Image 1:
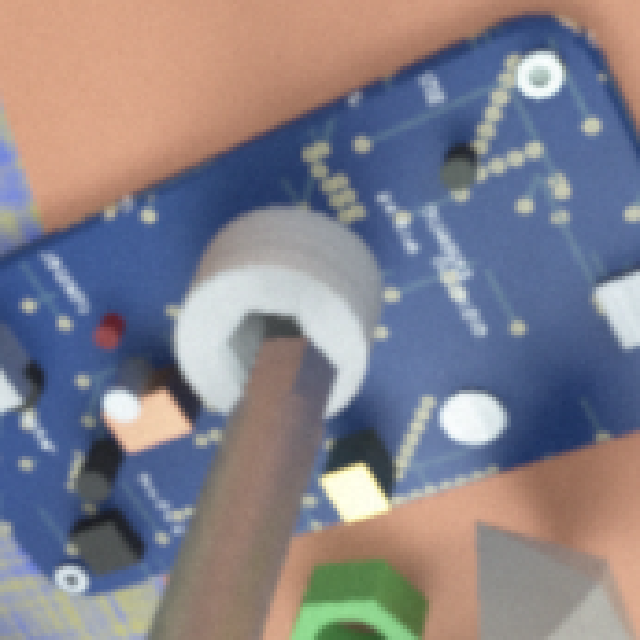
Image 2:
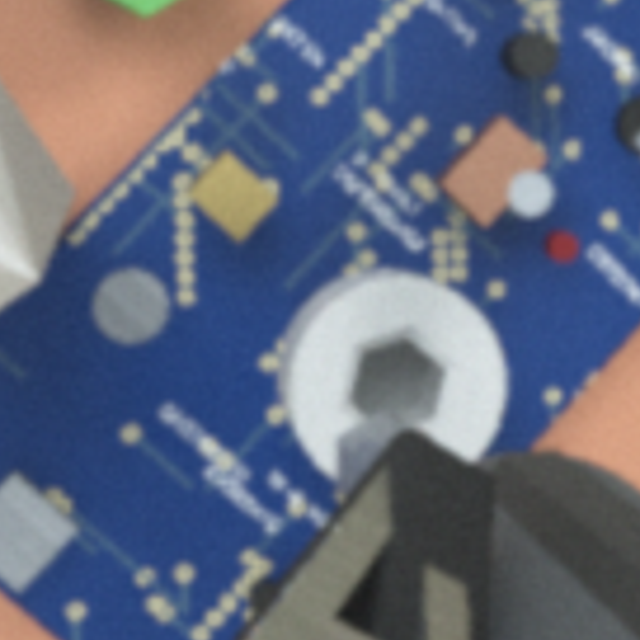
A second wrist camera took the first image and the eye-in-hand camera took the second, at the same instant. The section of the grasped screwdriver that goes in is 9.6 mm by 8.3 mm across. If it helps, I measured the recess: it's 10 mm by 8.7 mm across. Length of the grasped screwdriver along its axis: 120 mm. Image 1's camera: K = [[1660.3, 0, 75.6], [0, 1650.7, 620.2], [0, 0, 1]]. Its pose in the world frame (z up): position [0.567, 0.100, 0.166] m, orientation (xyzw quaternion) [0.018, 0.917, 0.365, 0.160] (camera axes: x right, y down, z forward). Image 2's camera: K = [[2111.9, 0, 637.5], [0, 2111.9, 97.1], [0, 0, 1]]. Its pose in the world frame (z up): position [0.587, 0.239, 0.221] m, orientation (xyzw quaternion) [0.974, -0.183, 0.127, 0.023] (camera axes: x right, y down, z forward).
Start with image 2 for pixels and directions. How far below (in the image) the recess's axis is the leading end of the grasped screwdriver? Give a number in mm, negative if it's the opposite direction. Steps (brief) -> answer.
Tip at [380, 459], recess at [399, 388]
Gap along the axis ≈ 8.8 mm
Pushed straight in, it lands at [368, 445]
Its miss has a component of 55.9 px down in the image
Scale that way ≈ 10.27 px/mm
Offset = 55.9 / 10.27 = 5.4 mm
=> 5.4
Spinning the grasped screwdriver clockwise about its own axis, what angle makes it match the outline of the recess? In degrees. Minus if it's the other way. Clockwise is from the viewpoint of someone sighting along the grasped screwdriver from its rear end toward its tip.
12
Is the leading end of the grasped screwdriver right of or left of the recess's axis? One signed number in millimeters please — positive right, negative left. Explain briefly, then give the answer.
Tip at [380, 459], recess at [399, 388]
Gap along the axis ≈ 8.8 mm
Pushed straight in, it lands at [368, 445]
Its miss has a component of 31.7 px left
Scale that way ≈ 10.25 px/mm
Offset = 31.7 / 10.25 = 3.1 mm
=> -3.1
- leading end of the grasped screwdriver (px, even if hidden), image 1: [294, 369]
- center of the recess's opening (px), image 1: [268, 351]
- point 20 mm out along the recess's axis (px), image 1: [228, 462]
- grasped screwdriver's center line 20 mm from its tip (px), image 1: [254, 488]
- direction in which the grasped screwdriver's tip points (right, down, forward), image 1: [0.28, -0.68, 0.68]
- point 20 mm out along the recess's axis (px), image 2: [433, 417]
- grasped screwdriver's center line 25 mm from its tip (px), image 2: [423, 509]
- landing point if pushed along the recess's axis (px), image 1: [310, 322]
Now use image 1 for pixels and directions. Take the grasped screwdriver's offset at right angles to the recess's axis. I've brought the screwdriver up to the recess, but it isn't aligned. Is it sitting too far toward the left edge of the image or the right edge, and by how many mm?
The right edge, 3.2 mm
